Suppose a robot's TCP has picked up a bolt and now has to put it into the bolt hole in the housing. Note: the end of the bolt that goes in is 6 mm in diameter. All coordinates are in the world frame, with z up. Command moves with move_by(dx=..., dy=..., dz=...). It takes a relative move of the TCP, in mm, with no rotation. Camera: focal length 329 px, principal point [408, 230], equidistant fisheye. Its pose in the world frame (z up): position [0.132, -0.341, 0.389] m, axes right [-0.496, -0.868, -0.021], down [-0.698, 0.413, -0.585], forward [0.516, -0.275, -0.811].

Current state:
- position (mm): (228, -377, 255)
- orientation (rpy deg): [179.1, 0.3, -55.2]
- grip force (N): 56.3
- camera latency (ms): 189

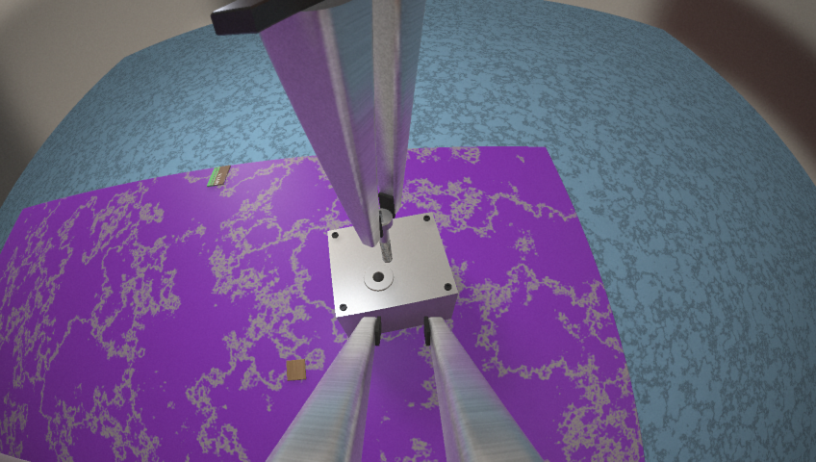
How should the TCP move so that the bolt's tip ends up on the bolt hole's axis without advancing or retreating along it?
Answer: move_by(dx=4, dy=6, dz=0)
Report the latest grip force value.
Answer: 56.3 N
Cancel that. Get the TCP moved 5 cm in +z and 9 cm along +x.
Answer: move_by(dx=90, dy=0, dz=50)
